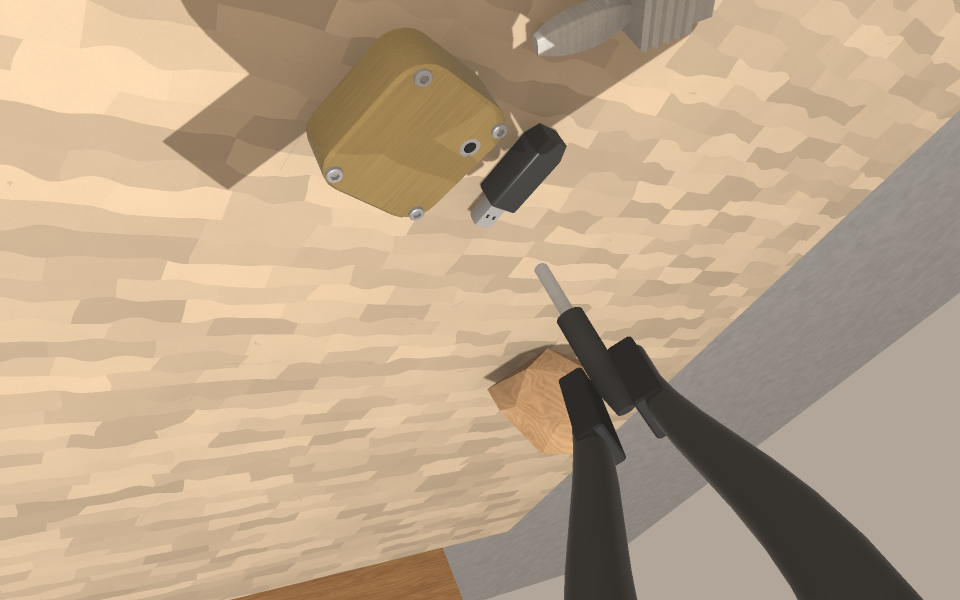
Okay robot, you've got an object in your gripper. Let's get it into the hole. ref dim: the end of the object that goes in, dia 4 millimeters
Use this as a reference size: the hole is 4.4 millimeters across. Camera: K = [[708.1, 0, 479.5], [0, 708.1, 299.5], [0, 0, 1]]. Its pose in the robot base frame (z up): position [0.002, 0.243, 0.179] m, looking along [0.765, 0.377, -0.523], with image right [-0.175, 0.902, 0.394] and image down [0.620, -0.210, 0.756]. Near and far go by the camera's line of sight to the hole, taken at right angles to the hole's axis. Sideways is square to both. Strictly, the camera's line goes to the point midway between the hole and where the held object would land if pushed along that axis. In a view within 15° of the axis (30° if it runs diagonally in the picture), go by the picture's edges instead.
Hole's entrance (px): (470,147)
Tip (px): (539,266)
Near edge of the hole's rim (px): (467,143)
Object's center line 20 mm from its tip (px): (573,321)
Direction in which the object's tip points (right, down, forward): [-0.40, -0.76, 0.50]
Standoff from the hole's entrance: 5.4 cm
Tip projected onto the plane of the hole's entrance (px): (466,143)
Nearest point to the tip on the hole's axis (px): (543,269)

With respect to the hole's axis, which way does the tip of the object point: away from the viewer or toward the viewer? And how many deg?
1° toward

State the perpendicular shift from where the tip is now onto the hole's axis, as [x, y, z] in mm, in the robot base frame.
[2.0, 1.8, 0.0]

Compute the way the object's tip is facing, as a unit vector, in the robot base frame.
[-0.02, -0.01, -1.00]

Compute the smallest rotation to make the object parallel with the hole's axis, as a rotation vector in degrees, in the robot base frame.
[1, -1, 0]

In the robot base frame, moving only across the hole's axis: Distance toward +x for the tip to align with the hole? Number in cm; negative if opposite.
0.2

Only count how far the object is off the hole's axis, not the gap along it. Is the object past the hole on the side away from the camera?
No

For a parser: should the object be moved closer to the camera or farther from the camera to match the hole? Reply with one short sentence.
It should be moved farther from the camera.

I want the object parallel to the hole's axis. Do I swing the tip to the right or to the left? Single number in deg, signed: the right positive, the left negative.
0
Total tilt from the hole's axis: 1°
